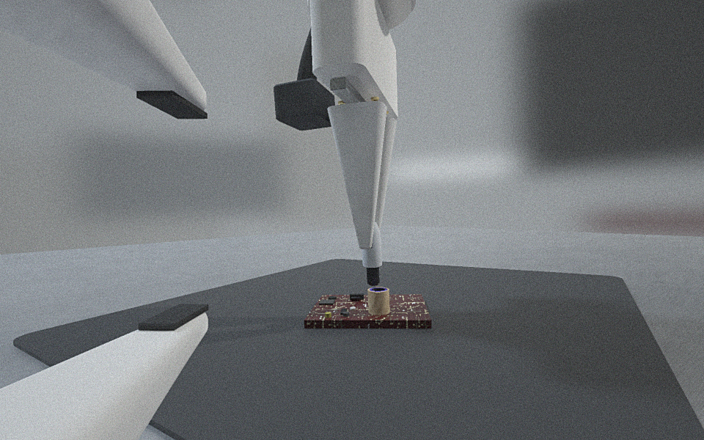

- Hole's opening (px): (378, 289)
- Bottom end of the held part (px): (373, 284)
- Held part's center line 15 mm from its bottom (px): (372, 263)
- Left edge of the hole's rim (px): (371, 289)
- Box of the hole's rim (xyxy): [371, 287, 385, 291]
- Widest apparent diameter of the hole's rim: 14 px
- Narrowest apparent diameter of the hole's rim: 3 px
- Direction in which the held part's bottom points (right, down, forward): [0.07, 0.98, 0.17]
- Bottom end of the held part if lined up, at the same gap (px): (378, 287)
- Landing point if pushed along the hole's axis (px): (373, 286)
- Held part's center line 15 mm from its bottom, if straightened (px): (372, 262)

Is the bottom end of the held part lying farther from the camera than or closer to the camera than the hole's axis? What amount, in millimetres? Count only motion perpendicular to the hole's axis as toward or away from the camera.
Can't tell exactly from this view: probably between 3 mm farther and 15 mm farther. I'd look again from closer, or from another side.

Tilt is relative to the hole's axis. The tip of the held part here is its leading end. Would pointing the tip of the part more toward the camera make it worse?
No

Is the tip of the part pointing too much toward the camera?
No
